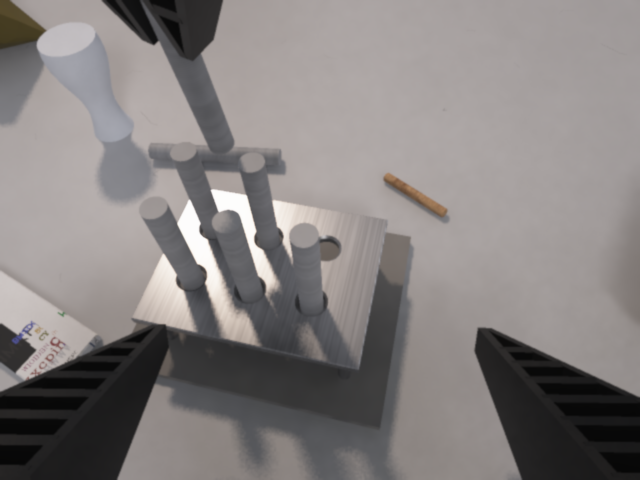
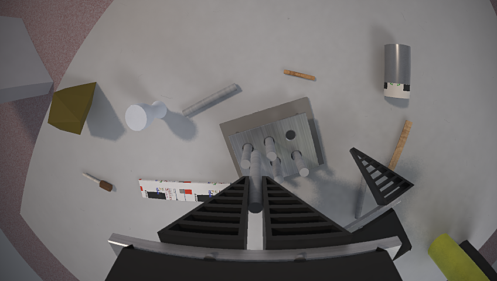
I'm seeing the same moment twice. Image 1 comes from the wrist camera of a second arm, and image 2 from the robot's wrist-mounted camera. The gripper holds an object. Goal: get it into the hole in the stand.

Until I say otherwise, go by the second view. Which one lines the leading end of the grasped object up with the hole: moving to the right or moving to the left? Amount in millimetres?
Right, 35 mm
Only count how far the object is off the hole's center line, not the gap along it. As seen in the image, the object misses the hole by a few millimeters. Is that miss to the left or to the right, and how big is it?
To the left, 35 mm
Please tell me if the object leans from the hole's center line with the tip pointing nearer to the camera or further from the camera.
Nearer
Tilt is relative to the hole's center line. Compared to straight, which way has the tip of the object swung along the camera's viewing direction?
Toward the camera
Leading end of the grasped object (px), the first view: (221, 143)
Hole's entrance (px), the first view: (326, 248)
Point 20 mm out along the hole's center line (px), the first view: (324, 217)
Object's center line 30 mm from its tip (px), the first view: (190, 71)
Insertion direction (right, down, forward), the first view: [0.03, 0.54, 0.84]
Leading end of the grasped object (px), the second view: (255, 154)
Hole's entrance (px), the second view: (290, 135)
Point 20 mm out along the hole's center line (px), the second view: (293, 140)
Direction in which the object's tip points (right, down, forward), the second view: [0.01, -0.37, 0.93]
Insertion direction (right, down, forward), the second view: [0.02, -0.26, 0.97]
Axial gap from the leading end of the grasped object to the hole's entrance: 43 mm
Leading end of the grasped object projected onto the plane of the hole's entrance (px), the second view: (256, 140)
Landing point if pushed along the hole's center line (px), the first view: (244, 221)
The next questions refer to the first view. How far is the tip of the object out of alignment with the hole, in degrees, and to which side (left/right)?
4 degrees, right
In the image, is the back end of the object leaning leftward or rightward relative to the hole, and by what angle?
Leftward, 4°
